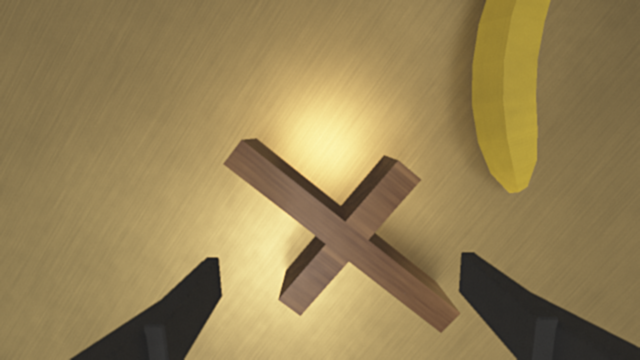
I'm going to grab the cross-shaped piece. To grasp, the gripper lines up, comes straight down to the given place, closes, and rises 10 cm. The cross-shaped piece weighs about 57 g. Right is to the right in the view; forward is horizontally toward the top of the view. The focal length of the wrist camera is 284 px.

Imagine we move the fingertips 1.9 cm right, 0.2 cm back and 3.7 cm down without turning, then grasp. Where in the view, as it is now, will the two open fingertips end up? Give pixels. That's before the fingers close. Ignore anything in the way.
[282, 244] and [460, 240]

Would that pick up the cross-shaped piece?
Yes

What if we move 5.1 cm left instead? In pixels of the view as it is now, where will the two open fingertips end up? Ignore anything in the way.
[89, 276] and [325, 271]

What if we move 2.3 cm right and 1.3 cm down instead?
[284, 262] and [498, 257]

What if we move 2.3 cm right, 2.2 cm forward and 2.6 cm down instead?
[286, 204] and [486, 200]

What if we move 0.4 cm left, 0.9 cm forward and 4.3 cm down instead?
[240, 220] and [414, 216]
